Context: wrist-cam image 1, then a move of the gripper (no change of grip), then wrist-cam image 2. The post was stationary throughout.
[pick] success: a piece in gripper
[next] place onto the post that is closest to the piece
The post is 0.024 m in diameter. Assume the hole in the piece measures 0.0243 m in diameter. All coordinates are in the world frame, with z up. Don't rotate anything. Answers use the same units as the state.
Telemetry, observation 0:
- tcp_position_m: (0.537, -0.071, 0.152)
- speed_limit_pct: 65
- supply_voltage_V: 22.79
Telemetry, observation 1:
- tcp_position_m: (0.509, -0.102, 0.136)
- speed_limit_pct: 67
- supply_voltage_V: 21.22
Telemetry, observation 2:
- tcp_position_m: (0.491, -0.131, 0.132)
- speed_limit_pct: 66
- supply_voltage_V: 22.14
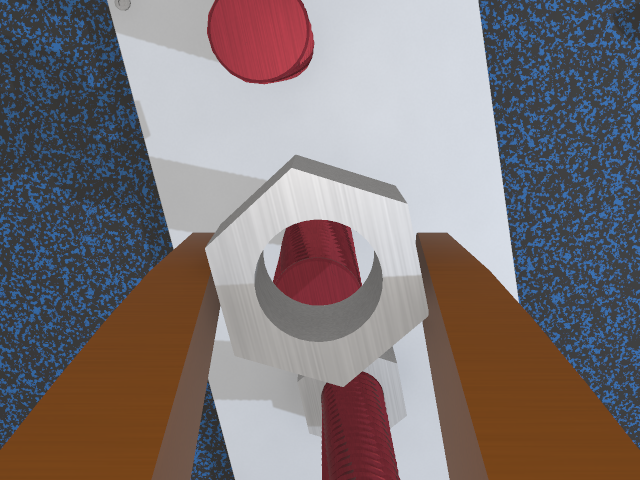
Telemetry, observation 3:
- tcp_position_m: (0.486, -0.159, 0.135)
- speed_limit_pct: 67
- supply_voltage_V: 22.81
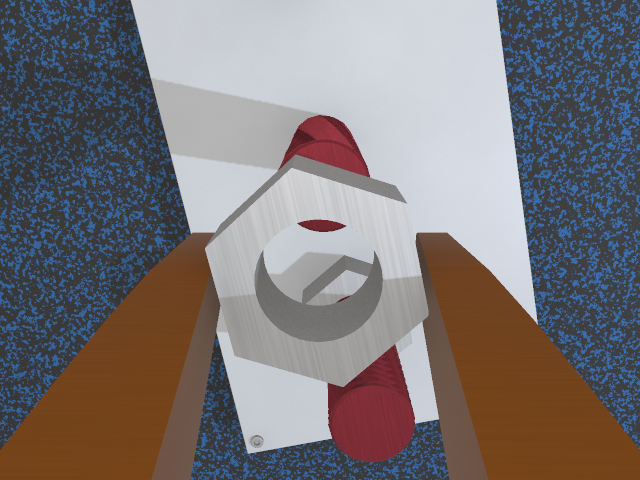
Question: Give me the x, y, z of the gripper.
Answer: (0.486, -0.159, 0.135)

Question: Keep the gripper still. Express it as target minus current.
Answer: (0.000, 0.000, 0.000)
